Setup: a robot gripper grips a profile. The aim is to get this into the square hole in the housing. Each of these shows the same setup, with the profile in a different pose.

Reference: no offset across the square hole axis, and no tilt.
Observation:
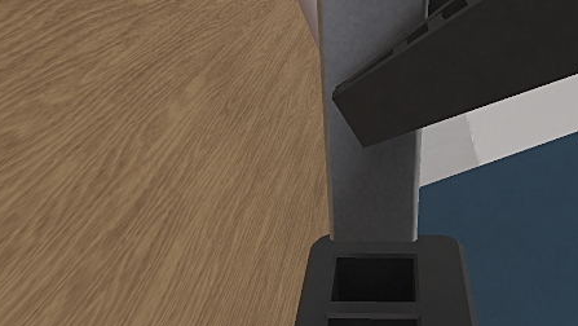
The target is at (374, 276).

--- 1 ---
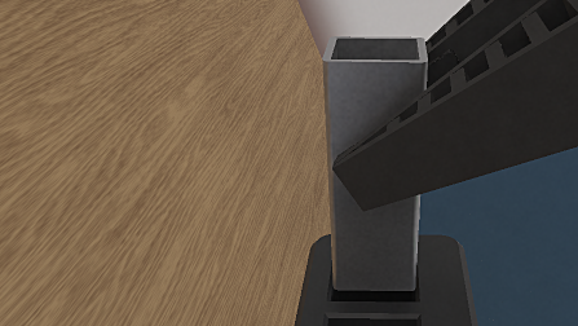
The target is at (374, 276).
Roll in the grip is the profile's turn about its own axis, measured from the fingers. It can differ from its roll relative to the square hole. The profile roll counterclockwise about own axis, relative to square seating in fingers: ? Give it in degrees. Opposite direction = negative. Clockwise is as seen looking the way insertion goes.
3
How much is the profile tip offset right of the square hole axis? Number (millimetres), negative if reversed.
0.2
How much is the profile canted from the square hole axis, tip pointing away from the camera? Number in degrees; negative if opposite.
0
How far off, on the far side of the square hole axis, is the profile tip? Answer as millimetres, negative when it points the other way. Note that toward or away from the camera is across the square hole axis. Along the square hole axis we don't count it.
-0.2
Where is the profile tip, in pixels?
(375, 268)
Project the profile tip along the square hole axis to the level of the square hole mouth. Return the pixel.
(375, 276)

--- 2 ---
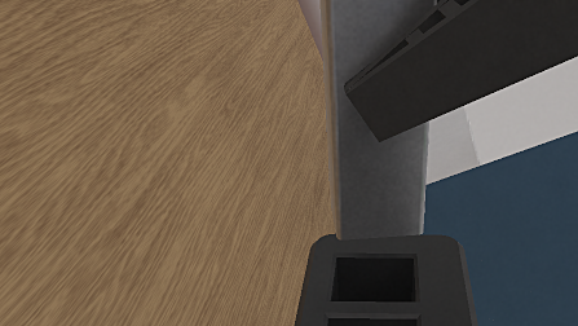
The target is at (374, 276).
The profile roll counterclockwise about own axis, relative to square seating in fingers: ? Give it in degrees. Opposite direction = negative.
0
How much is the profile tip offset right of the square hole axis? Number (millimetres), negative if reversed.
0.3
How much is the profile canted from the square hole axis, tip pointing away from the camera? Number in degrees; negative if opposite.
0
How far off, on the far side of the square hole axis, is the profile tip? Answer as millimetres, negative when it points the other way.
-0.1
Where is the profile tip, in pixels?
(375, 217)
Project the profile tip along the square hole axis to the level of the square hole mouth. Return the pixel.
(375, 276)

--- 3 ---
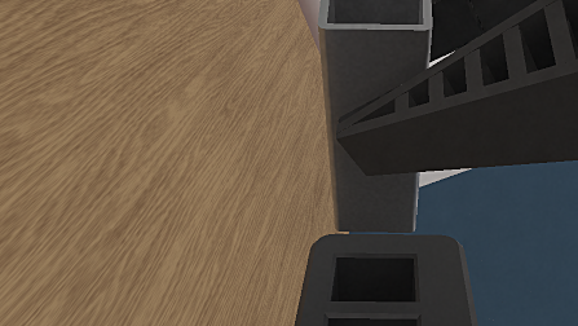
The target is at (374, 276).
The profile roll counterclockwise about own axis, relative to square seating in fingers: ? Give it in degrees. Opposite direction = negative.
0
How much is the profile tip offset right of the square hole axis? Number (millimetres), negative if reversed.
0.4
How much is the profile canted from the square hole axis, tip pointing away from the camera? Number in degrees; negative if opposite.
19
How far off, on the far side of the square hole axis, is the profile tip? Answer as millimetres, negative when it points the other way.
10.8
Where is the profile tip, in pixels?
(375, 202)
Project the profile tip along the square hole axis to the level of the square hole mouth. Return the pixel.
(375, 254)

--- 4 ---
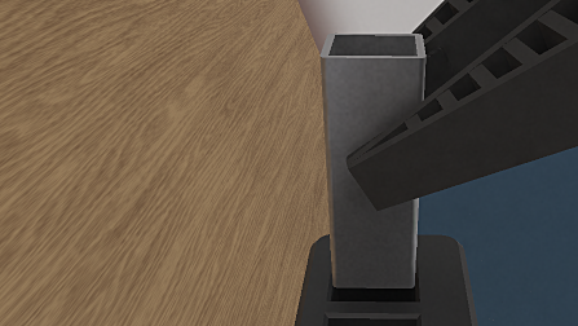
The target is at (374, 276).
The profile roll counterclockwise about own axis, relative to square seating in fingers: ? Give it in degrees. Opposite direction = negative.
-9
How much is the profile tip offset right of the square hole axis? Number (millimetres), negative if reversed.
0.1
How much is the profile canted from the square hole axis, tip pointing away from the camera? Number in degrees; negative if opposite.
0
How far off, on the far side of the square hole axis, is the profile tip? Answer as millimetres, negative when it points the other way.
-0.1
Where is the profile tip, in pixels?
(374, 266)
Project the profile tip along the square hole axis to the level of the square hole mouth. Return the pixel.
(374, 276)

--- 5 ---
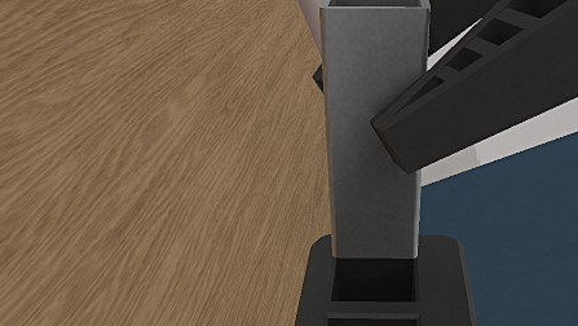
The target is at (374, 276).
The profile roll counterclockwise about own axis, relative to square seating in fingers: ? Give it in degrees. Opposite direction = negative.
-26
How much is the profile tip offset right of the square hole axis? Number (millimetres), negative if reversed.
0.4
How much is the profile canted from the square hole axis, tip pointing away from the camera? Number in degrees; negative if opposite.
0
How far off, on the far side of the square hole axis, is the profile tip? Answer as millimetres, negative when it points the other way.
0.2
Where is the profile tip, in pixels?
(375, 236)
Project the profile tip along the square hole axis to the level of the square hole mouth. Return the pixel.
(375, 275)

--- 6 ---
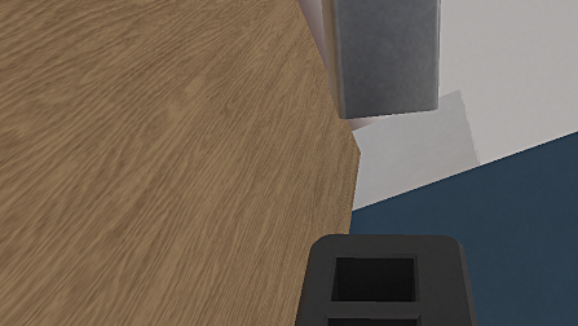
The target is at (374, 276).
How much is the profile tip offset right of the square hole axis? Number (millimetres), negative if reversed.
1.6
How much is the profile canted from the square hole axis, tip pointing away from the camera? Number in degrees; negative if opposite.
0
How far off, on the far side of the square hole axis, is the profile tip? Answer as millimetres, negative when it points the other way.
-0.9
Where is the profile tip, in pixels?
(381, 99)
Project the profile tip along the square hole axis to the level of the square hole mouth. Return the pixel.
(380, 277)

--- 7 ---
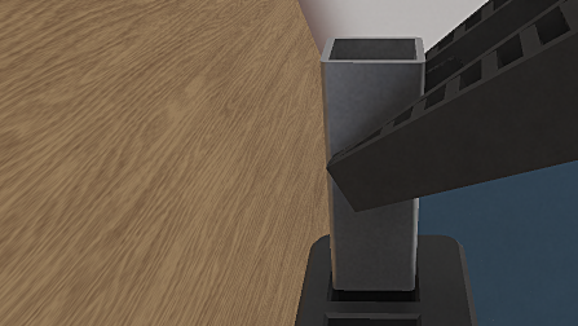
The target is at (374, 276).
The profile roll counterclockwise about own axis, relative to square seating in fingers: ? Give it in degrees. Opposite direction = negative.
7
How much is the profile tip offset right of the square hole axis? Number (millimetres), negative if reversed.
0.1
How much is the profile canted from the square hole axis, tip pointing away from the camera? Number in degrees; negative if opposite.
0
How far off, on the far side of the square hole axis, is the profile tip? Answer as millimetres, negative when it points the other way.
0.1
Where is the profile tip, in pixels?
(374, 268)
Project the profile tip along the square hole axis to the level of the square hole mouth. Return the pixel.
(374, 275)
